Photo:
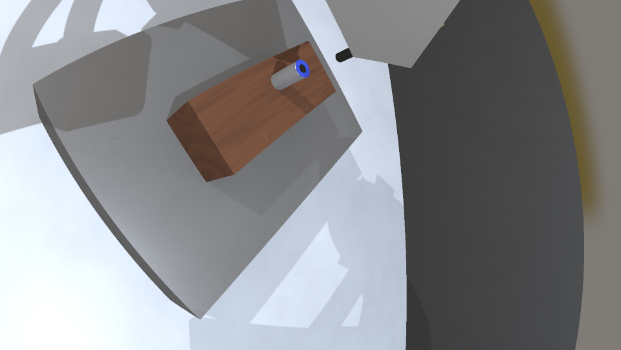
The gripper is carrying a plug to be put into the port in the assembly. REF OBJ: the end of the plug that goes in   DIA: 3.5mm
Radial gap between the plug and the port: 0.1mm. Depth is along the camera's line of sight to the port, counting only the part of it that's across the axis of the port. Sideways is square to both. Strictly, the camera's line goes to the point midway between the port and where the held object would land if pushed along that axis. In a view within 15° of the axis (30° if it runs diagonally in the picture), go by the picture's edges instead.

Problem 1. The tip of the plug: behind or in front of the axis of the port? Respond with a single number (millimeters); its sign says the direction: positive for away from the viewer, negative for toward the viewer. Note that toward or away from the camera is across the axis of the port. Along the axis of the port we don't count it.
-2.3
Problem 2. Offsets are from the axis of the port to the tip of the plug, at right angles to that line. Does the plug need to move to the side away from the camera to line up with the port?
Yes
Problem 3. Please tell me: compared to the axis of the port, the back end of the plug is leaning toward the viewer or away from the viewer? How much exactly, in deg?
Unclear from this view: somewhere between 15° toward and 16° away. A closer look or another angle would help.
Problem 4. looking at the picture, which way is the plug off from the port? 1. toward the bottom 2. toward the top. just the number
1
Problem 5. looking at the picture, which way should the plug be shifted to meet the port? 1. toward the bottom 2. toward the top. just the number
2
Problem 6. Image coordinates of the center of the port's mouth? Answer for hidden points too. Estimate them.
x=302, y=68
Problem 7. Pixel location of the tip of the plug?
x=337, y=58
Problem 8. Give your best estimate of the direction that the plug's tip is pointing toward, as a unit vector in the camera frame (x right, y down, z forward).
[-0.69, 0.12, 0.71]
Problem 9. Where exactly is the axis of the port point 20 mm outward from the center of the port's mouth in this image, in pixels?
x=342, y=48
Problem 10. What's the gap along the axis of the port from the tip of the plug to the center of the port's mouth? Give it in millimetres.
17.6 mm
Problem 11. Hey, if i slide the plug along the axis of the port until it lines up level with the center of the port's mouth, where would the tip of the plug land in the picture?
x=302, y=75
